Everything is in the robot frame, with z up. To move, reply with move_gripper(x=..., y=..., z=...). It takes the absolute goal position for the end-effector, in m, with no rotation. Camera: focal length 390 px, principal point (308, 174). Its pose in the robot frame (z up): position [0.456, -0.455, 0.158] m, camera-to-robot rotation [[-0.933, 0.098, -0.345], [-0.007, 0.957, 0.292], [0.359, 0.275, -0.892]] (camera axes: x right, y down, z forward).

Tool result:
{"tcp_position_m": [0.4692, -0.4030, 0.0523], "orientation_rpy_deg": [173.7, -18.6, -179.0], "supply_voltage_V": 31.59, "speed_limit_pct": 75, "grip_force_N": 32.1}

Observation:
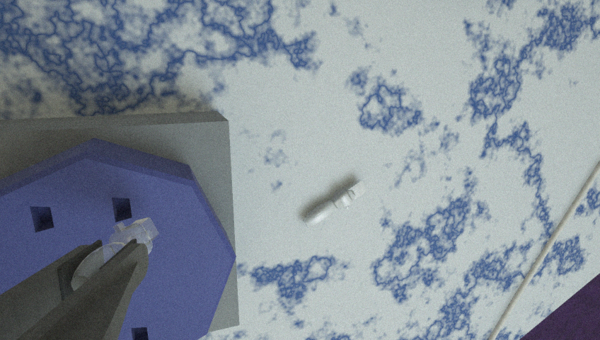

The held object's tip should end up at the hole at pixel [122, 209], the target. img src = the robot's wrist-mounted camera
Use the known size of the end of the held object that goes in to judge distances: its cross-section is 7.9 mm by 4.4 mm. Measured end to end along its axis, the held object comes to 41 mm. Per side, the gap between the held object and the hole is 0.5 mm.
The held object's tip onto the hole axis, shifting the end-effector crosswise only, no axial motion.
move_gripper(x=0.4773, y=-0.4064, z=0.0523)
